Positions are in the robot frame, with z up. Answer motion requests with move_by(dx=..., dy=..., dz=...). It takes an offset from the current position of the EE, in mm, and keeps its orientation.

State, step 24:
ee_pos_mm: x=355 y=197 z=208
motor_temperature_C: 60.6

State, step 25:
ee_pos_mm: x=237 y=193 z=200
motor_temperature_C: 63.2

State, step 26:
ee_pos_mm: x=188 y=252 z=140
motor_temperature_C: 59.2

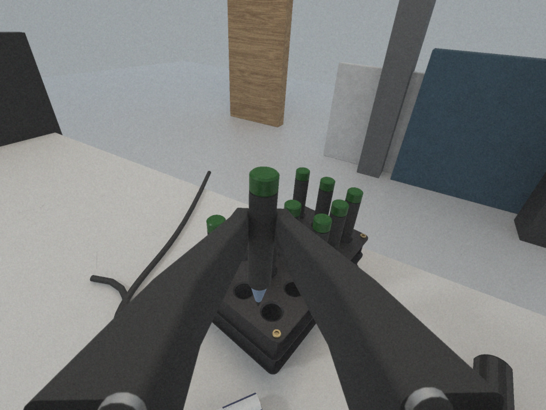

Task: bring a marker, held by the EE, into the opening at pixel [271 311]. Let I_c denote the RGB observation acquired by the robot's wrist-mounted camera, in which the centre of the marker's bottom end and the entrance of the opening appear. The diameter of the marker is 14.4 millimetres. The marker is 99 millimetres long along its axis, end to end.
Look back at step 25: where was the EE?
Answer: x=237 y=193 z=200
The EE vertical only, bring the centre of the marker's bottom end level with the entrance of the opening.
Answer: move_by(dx=0, dy=0, dz=-24)
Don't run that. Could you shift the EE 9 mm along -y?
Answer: move_by(dx=0, dy=-9, dz=0)
